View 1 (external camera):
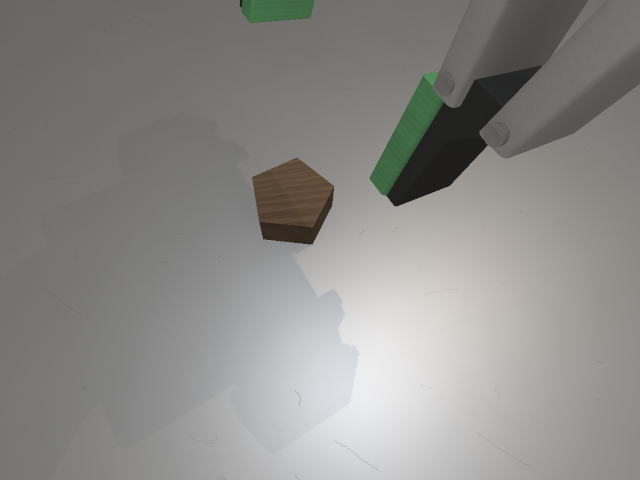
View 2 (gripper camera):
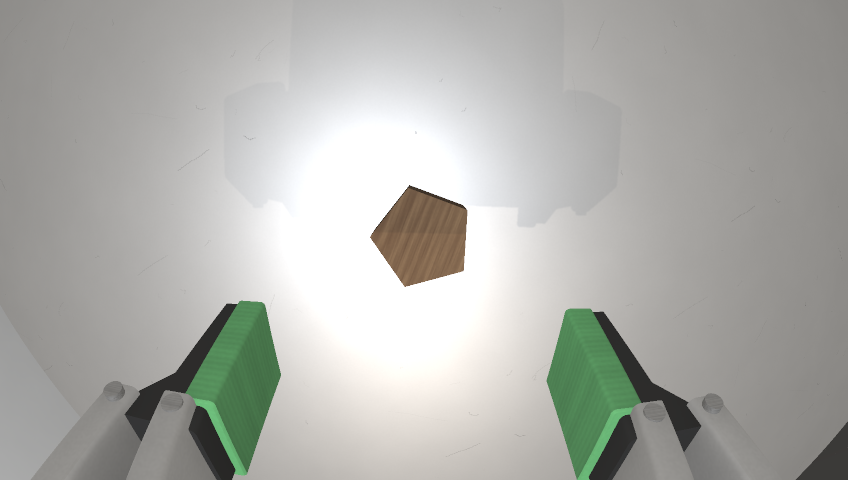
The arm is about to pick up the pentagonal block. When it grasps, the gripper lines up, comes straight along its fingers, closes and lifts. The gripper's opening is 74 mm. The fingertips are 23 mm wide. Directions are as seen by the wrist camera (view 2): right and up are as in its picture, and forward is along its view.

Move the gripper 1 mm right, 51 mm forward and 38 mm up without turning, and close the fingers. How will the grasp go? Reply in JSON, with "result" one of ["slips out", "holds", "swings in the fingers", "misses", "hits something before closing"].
{"result": "holds"}
